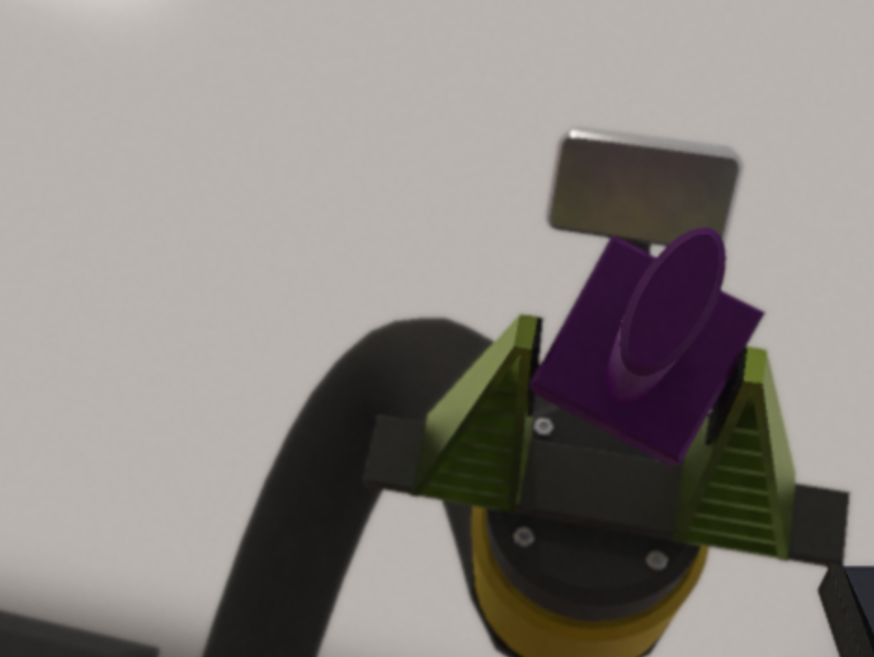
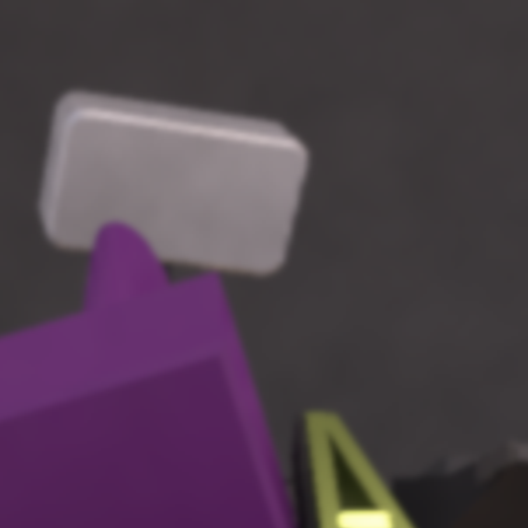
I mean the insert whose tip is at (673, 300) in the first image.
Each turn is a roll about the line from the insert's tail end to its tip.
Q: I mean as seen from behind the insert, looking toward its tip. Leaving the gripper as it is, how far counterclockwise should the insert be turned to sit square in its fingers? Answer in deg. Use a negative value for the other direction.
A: -19

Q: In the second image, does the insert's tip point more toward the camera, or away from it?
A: Away

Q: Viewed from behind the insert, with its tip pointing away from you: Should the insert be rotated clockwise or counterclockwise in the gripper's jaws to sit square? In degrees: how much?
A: Clockwise, 19 degrees

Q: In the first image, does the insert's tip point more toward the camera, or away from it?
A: Toward
